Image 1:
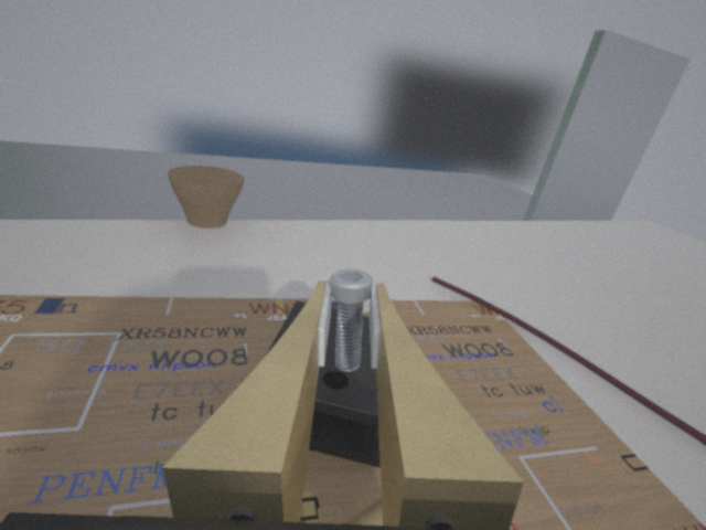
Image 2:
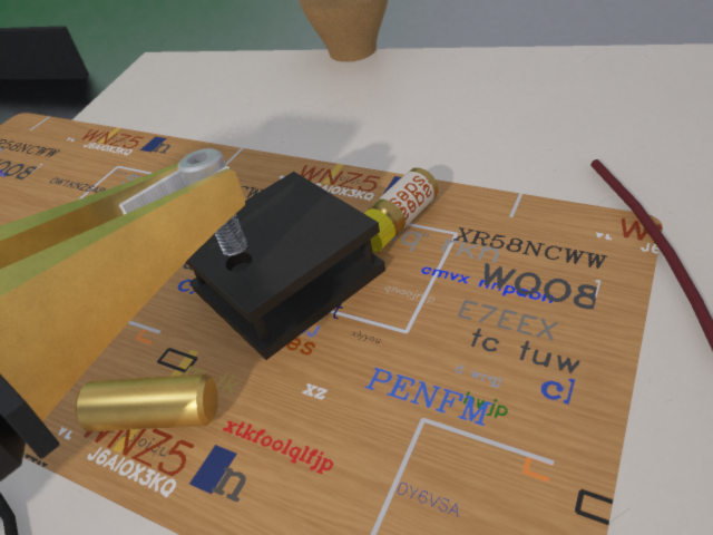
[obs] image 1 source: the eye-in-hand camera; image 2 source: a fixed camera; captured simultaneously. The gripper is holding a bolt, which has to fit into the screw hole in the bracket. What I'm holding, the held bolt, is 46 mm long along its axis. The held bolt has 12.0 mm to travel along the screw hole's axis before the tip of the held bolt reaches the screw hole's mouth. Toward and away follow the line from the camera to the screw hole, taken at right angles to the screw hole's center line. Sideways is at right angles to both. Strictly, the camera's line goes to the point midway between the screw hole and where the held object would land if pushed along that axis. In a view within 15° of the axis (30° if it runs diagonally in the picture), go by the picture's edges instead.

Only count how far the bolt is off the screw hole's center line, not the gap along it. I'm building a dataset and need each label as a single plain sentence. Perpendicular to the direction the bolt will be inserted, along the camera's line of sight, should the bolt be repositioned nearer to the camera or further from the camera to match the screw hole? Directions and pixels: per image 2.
It should be repositioned further from the camera.
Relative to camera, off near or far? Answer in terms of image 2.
Near
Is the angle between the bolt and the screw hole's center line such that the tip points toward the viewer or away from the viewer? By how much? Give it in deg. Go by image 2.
Toward, 8°
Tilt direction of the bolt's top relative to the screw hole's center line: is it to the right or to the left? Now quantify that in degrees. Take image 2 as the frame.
Left, 1°
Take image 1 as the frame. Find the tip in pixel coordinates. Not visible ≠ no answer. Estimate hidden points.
(347, 364)
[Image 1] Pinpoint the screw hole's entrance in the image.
(335, 379)
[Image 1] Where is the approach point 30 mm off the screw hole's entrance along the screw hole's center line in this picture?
(345, 330)
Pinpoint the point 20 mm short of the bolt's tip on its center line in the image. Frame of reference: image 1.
(349, 328)
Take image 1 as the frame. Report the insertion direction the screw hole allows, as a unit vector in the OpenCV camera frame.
[-0.17, 0.88, 0.45]
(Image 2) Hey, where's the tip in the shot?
(235, 248)
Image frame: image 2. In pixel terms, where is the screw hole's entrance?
(238, 261)
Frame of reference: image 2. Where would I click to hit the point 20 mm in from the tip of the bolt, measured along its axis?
(220, 211)
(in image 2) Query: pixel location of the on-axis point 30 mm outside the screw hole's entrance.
(220, 213)
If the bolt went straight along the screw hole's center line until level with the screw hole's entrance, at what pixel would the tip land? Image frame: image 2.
(242, 267)
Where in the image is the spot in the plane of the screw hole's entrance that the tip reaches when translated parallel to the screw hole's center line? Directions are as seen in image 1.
(343, 383)
